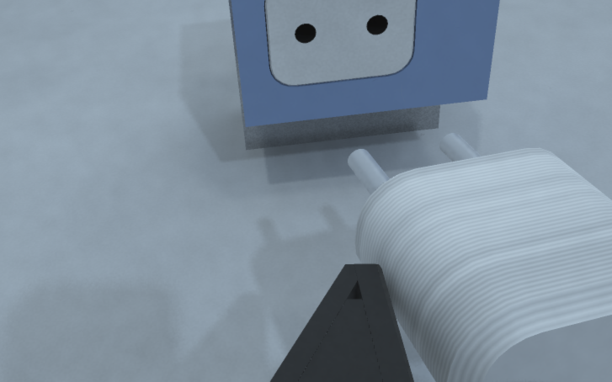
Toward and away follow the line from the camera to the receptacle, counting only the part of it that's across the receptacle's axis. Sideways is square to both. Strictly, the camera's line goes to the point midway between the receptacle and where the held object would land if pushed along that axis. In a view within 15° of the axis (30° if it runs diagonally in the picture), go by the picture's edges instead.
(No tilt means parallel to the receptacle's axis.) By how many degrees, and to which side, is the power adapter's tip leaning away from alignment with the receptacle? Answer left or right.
12 degrees, left

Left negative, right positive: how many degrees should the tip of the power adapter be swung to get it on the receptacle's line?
12°

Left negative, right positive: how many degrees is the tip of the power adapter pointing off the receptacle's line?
-12°

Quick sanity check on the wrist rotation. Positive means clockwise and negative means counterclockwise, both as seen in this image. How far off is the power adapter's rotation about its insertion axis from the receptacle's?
5°

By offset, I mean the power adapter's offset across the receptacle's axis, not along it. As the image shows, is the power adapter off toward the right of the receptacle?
Yes

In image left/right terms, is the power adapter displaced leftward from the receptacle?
No
